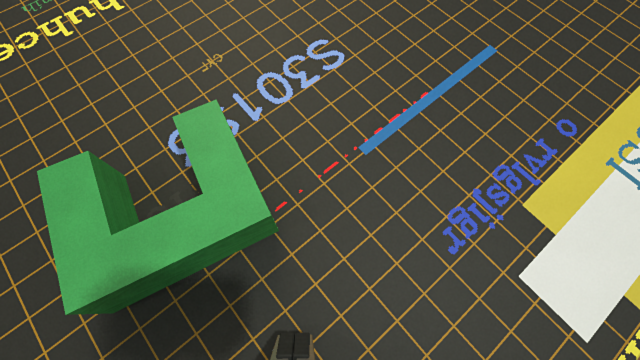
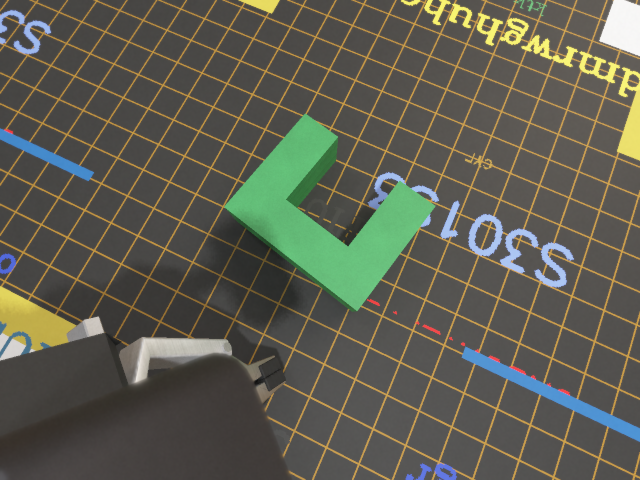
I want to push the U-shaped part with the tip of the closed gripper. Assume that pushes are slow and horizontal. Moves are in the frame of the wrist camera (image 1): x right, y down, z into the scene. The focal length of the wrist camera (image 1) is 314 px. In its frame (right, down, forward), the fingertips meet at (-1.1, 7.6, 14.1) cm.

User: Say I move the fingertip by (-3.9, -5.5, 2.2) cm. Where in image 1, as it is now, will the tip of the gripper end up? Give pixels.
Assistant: (223, 221)

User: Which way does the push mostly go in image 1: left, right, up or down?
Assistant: up

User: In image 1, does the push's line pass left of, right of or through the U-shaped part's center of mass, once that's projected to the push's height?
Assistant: Right of it

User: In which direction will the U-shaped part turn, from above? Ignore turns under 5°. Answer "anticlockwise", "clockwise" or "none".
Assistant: anticlockwise

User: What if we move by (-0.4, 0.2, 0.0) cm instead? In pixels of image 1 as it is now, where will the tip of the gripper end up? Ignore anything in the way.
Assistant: (287, 354)
